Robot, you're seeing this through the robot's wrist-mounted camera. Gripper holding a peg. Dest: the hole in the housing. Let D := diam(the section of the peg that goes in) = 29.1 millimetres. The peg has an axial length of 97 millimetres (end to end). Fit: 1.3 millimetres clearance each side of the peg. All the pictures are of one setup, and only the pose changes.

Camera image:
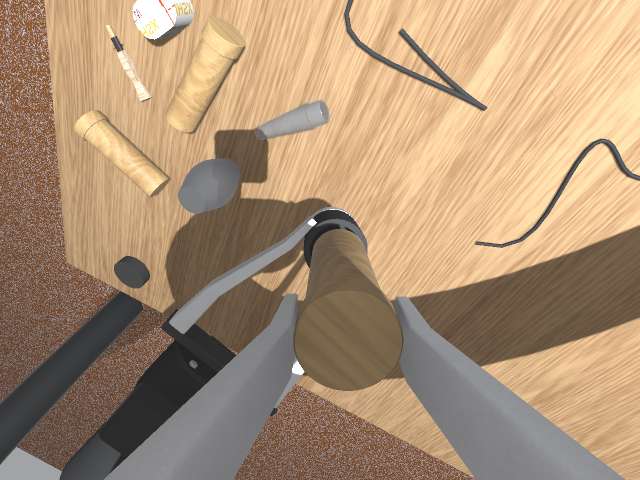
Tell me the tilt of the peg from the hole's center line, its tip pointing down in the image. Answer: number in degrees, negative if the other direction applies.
0
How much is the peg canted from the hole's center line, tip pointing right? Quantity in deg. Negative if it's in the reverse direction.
2
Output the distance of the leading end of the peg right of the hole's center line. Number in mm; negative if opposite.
0

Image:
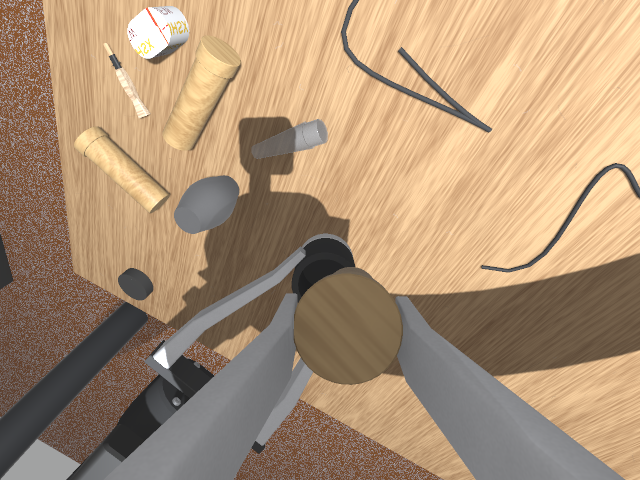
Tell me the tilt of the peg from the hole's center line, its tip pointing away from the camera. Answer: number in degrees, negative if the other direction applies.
15
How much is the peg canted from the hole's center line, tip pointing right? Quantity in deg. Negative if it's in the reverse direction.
3
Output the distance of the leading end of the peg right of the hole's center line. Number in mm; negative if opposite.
14

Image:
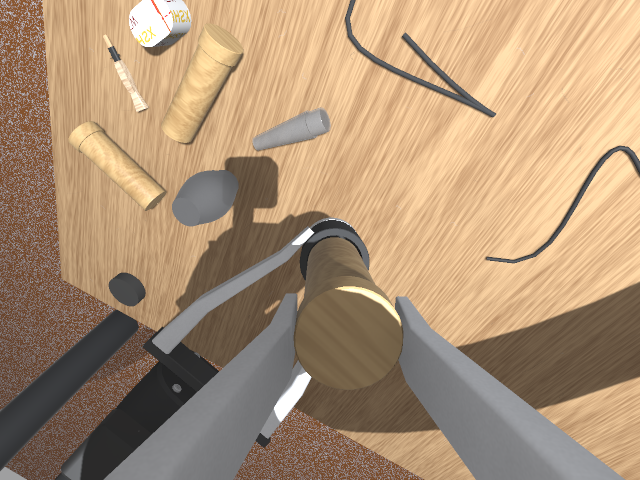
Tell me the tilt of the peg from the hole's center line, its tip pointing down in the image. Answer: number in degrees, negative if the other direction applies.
0
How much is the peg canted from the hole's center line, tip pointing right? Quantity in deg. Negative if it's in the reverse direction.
0
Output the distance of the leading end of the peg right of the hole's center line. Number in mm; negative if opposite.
-1

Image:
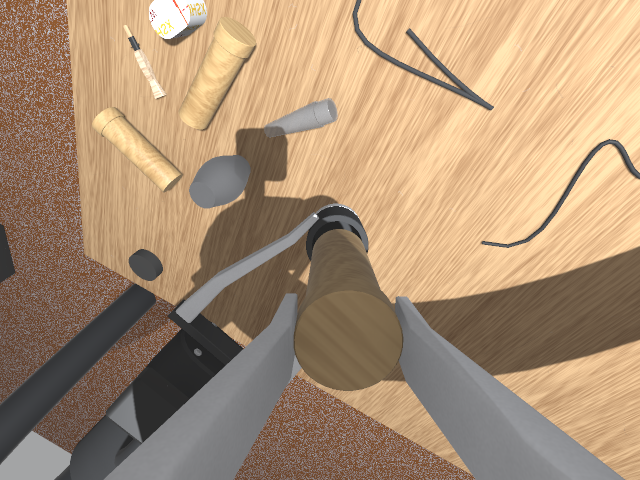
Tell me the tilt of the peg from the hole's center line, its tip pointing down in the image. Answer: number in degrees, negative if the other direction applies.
0
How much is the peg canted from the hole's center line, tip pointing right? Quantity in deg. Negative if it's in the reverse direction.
0
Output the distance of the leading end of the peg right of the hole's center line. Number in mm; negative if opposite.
0

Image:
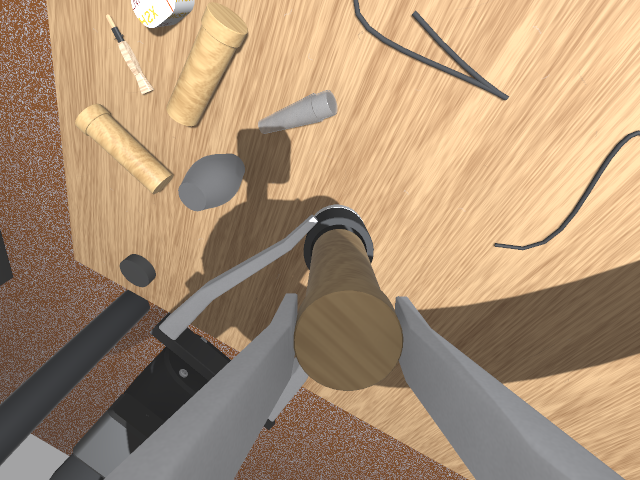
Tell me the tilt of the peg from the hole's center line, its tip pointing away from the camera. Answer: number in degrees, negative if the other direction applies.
0
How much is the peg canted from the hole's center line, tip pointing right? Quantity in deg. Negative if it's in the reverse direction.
0
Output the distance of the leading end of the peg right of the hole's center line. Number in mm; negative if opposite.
0
